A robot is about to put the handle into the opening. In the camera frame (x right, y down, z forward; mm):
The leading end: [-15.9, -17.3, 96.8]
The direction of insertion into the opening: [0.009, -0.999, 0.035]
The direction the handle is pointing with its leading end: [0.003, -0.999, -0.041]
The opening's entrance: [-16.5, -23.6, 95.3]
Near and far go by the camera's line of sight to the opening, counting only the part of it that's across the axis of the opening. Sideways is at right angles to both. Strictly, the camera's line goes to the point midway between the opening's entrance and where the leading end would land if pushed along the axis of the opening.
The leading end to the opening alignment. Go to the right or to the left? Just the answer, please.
Left
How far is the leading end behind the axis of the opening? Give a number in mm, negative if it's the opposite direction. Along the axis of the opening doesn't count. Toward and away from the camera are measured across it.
1.6
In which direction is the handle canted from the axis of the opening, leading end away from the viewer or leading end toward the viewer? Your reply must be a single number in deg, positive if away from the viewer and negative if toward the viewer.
-4
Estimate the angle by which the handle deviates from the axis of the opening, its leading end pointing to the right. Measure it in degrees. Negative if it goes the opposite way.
-1
